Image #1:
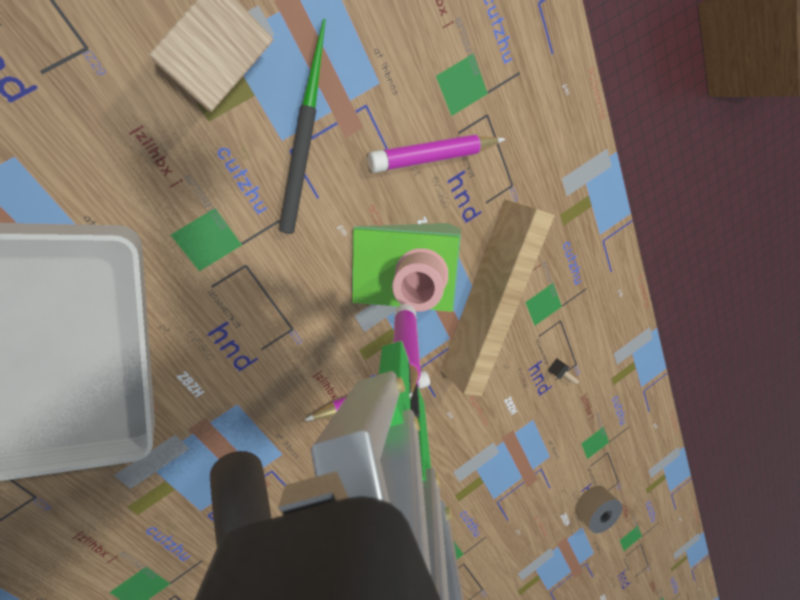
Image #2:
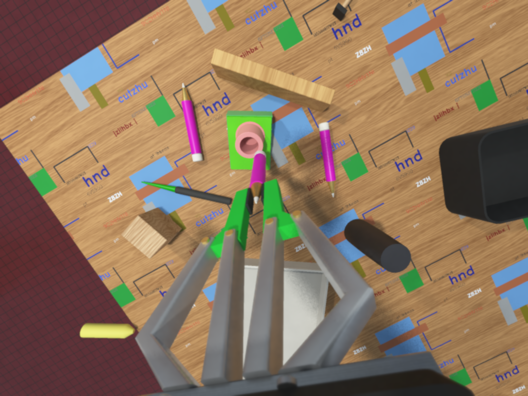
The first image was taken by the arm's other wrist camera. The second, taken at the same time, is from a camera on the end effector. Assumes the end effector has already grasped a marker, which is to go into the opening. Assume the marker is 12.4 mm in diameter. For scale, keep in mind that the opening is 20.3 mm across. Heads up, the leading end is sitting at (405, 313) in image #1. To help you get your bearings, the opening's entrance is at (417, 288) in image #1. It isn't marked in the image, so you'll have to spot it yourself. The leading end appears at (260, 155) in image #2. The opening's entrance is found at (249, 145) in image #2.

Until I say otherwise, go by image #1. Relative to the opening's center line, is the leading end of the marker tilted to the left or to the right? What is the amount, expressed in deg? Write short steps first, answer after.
Leading end at (405, 313)
50 mm back along its center line: (406, 351)
If it were straight, that would be at (393, 352)
The difference has a component of 11.9 px to the right
At about 2.07 px/mm, that's 11.9 / 2.07 = 5.7 mm
Its tail end leans asin(5.7 / 50) = 7° that way, so its leading end points to the left
So: 7° left
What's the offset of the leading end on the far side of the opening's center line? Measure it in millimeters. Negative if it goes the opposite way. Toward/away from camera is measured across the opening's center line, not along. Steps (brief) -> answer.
Image #1: leading end at (405, 313), opening at (417, 288)
Image #2: leading end at (260, 155), opening at (249, 145)
Let g be the gap along the axis, d the offset away from image #1's camera, and s the offset to the right in image #1
s ≈ -3.1 mm
In image #1 it looks 16.2 mm out along the axis: 0.34 g + 0.94 d + 0.01 s = 16.2
In image #2 it looks 8.5 mm out along the axis: 0.41 g + 0.06 d - 0.91 s = 8.5
Solving: g = 12.0 mm, d = 12.9 mm
So: 12.9
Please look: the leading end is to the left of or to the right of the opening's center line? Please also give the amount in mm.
3.1 mm left
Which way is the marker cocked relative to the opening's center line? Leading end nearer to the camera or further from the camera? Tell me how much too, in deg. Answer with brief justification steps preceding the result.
If it were straight, the marker would be seen about 23° from end-on
It's seen about 21° from end-on
Its tail end leans 23 - 21 = 2° nearer to the camera, so its leading end points further from the camera
So: 2° further
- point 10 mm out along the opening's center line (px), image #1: (416, 293)
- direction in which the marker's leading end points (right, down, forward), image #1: [0.00, -0.34, 0.94]
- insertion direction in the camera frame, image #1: [0.12, -0.35, 0.93]
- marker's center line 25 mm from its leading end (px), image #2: (259, 164)
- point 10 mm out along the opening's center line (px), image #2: (248, 149)
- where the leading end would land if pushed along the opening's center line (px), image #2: (260, 150)
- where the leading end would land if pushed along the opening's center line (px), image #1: (407, 306)
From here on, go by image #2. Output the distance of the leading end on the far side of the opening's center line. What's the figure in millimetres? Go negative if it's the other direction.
4.7
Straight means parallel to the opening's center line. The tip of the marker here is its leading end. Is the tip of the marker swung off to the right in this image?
Yes.
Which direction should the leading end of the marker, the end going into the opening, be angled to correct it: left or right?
left
